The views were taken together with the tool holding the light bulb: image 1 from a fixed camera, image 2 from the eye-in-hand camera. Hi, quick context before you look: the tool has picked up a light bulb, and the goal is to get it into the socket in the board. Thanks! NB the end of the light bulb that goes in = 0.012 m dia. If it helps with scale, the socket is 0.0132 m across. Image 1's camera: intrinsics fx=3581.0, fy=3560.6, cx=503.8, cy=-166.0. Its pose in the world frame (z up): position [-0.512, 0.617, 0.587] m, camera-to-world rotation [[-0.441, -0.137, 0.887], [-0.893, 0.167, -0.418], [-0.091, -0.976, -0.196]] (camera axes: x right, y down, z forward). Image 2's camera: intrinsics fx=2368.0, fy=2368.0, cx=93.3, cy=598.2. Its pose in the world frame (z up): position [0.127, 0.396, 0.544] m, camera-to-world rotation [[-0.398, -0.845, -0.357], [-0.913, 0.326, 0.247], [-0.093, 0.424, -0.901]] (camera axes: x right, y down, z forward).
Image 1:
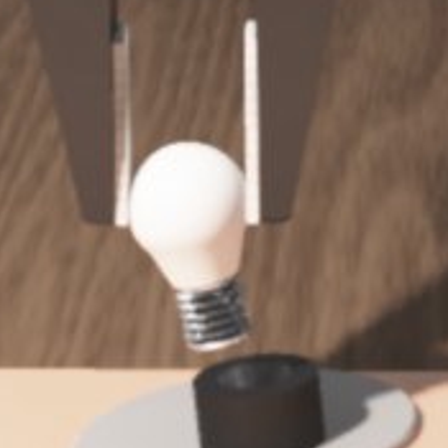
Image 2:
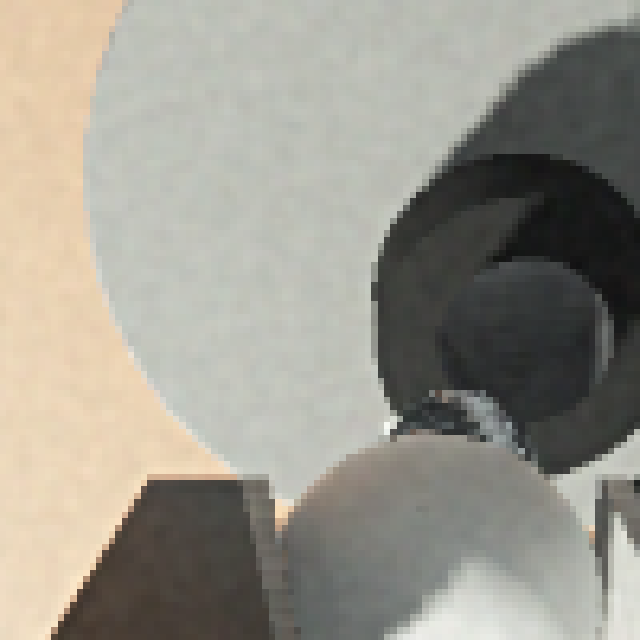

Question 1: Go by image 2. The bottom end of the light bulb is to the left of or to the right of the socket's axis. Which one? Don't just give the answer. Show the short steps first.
Leading end at (457, 461), socket at (524, 342)
Gap along the axis ≈ 9.6 mm
Pushed straight in, it lands at (451, 415)
Its miss has a component of 84.3 px to the left
Scale that way ≈ 13.16 px/mm
Offset = 84.3 / 13.16 = 6.4 mm
So: Left
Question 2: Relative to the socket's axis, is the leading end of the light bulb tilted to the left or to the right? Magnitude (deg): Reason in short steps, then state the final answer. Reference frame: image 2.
Leading end at (457, 461)
30 mm back along its center line: (425, 630)
If it were straight, that would be at (479, 639)
The difference has a component of 51.4 px to the left
At about 16.08 px/mm, that's 51.4 / 16.08 = 3.2 mm
Its back end leans asin(3.2 / 30) = 6° that way, so its leading end points to the right
So: Right, 6°
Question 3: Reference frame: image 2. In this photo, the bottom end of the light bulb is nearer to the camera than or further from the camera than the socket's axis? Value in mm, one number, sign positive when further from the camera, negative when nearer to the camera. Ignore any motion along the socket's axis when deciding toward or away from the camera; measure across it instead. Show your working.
Image 2: leading end at (457, 461), socket at (524, 342)
Image 1: leading end at (219, 338), socket at (255, 375)
Let g be the gap along the axis, d the offset away from image 2's camera, and s the offset to the right in image 2
s ≈ -6.4 mm
In image 2 it looks 7.5 mm out along the axis: 0.33 g + 0.94 d + 0.05 s = 7.5
In image 1 it looks 7.1 mm out along the axis: 0.94 g - 0.33 d + 0.06 s = 7.1
Solving: g = 9.7 mm, d = 4.9 mm
So: 4.9
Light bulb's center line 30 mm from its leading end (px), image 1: (182, 180)
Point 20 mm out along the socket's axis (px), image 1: (243, 269)
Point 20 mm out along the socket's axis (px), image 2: (545, 436)
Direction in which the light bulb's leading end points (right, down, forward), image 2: [0.20, -0.40, 0.89]
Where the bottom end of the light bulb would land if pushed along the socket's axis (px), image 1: (225, 389)
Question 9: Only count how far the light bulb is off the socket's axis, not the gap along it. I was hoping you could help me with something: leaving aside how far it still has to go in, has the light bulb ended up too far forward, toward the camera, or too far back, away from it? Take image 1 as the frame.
forward
